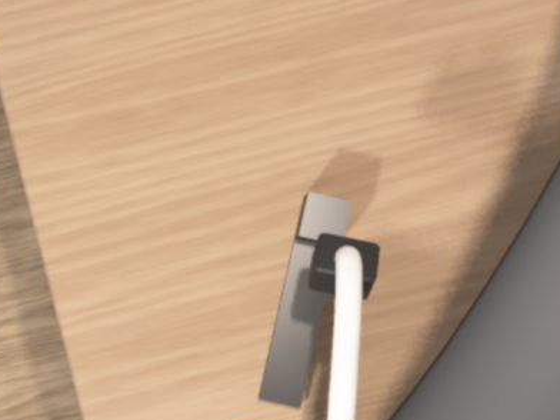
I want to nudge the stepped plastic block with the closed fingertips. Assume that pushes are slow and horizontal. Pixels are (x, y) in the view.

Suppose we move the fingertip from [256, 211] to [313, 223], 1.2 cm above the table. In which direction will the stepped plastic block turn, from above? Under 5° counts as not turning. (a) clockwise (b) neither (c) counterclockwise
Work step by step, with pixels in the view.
In the view, it goes mostly right.
The center of mass is at [309, 272].
The push's line passes above the center of mass.
Pushing right, above the center of mass, turns it clockwise.
Answer: a
